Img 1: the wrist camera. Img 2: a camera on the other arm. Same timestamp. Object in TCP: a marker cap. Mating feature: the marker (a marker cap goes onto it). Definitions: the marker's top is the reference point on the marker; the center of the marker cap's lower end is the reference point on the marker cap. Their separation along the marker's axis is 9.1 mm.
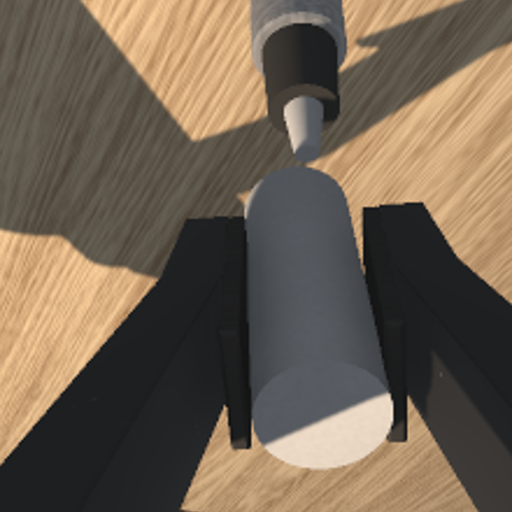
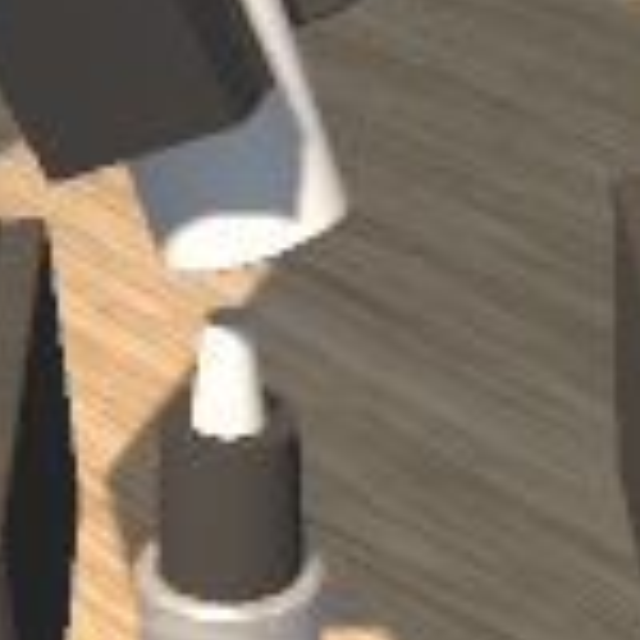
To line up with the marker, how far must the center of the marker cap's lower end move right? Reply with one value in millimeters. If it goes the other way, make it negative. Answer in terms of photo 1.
2.3
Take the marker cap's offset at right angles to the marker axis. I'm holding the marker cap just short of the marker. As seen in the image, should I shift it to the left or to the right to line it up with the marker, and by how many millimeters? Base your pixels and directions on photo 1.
To the right, 2.3 mm
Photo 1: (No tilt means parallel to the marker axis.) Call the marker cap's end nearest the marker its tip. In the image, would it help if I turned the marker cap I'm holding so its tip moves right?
Yes
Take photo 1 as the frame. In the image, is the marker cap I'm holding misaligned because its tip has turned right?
No
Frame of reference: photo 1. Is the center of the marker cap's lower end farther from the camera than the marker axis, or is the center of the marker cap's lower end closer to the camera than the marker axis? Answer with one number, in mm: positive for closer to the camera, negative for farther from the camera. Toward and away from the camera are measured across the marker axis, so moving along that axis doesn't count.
-3.2
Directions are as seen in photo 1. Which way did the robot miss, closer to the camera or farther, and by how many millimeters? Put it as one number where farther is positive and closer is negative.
+3.2 mm
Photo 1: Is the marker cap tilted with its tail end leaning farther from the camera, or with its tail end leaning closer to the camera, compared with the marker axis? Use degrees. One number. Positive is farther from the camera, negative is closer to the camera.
-20
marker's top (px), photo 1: (306, 153)
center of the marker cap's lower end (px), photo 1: (296, 211)
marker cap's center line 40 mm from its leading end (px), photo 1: (316, 371)
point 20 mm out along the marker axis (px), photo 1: (314, 252)
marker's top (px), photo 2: (228, 317)
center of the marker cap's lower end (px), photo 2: (255, 235)
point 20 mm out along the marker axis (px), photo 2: (227, 95)
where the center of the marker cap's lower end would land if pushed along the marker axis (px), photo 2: (255, 335)
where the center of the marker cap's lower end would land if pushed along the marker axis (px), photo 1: (293, 169)
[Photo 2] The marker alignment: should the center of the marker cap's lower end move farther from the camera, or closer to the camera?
farther
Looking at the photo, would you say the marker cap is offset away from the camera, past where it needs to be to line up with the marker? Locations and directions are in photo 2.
No
